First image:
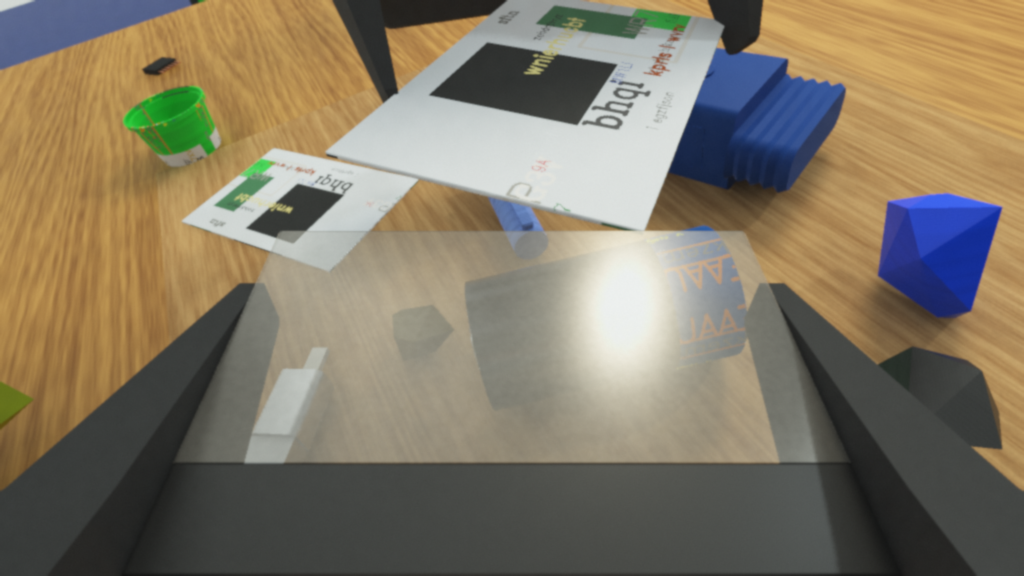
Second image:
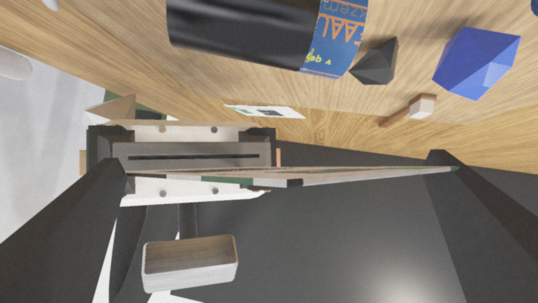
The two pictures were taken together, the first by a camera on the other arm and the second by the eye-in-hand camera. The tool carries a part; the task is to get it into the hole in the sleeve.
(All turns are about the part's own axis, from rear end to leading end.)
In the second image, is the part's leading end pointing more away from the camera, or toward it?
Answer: Away
